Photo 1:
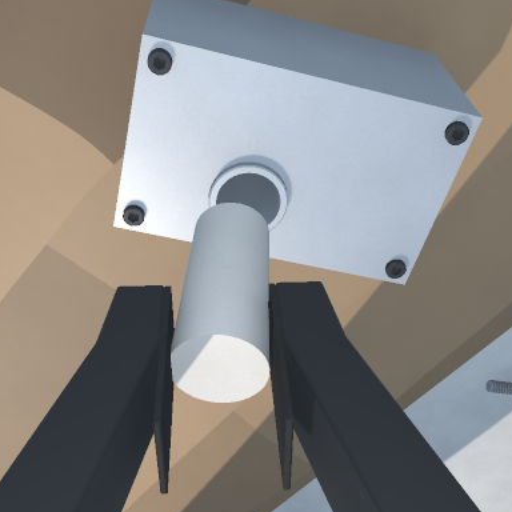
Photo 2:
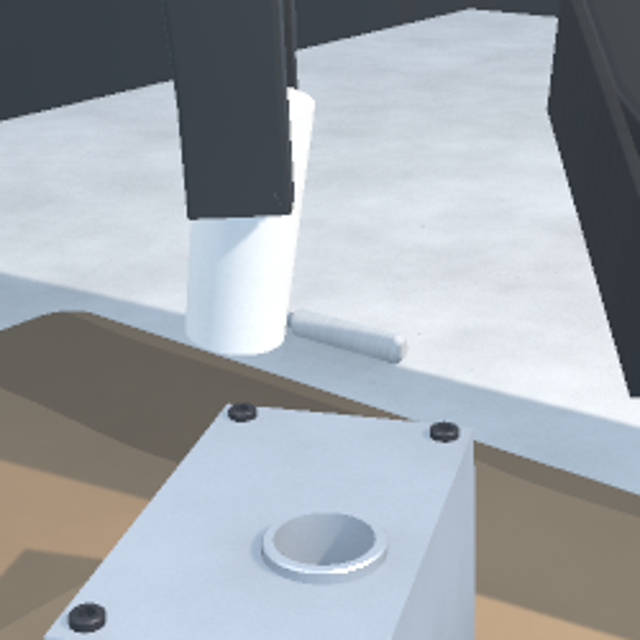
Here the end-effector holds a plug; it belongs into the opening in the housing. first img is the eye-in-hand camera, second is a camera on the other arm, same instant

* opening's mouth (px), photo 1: (248, 202)
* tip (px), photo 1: (231, 233)
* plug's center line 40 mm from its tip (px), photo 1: (219, 359)
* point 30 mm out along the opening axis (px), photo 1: (251, 256)
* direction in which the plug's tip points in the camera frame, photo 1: [0.05, -0.72, 0.69]
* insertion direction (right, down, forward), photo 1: [-0.02, -0.63, 0.78]
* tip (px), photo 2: (234, 331)
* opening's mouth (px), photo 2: (324, 538)
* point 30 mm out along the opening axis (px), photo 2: (319, 387)
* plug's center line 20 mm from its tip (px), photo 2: (244, 226)
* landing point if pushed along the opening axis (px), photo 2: (244, 553)
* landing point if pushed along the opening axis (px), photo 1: (230, 157)
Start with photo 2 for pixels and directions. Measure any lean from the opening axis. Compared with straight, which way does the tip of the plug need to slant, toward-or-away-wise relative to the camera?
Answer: Toward the camera
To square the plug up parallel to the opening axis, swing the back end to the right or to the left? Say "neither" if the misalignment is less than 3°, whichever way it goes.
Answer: left
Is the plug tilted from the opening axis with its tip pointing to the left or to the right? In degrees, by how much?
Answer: left, 7°
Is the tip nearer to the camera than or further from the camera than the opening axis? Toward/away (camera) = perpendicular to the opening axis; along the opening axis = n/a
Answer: nearer
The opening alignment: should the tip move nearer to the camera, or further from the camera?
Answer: further
